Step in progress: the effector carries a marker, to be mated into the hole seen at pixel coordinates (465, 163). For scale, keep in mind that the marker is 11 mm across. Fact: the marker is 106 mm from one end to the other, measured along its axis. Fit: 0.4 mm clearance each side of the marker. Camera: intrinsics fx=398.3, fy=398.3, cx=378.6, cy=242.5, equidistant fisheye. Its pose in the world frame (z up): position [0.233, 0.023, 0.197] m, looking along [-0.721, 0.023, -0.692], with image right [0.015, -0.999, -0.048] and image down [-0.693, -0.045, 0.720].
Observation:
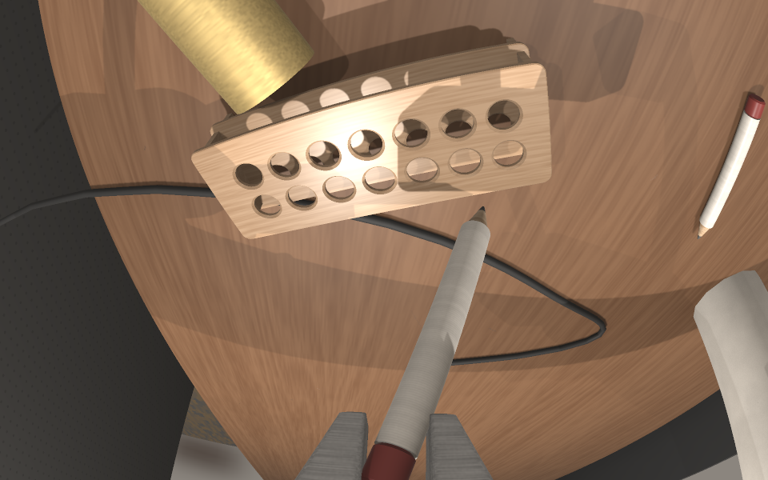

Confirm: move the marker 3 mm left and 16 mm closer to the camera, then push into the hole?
Not yet. Swing the marker's tail end 18 degrees right and 7 degrees farther from the camera, pivoting on its leading end. Then make that move, and slide it straight in.
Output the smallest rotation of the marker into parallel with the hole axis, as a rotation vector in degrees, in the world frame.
[19, 0, 0]
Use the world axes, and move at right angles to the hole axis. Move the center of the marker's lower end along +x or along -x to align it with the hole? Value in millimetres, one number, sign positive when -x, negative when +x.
-14
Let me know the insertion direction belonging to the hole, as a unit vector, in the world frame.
[0.00, 0.00, -1.00]
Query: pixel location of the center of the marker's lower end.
(483, 207)
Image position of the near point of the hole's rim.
(462, 150)
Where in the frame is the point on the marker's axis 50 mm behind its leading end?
(450, 308)
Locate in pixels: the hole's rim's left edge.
(450, 166)
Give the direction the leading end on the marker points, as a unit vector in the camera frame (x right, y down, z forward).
[0.37, -0.66, 0.65]
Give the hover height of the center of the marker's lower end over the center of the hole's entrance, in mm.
8 mm
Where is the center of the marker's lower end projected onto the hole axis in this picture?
(468, 175)
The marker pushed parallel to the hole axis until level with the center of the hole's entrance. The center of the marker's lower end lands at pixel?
(480, 194)
